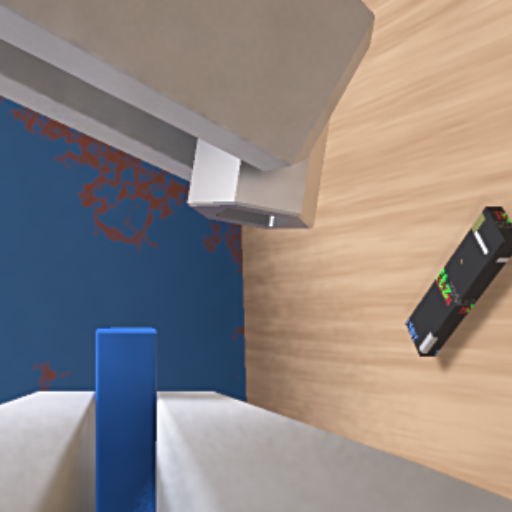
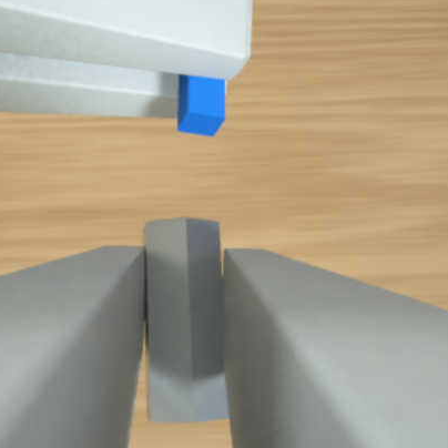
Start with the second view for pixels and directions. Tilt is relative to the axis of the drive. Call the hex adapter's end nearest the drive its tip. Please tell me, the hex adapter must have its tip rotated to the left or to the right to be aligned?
To the right.
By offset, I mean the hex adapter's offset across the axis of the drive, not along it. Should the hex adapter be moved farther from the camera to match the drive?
No
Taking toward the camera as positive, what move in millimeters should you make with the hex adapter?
13.0 mm
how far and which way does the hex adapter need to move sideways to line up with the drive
3.2 mm right
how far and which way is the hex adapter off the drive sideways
3.2 mm left
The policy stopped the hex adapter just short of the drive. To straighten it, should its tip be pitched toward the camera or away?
Its tip should be pitched away from the camera.
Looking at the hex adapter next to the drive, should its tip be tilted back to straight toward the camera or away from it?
Its tip should be tilted back away from the camera.
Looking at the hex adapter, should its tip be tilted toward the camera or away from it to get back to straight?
away
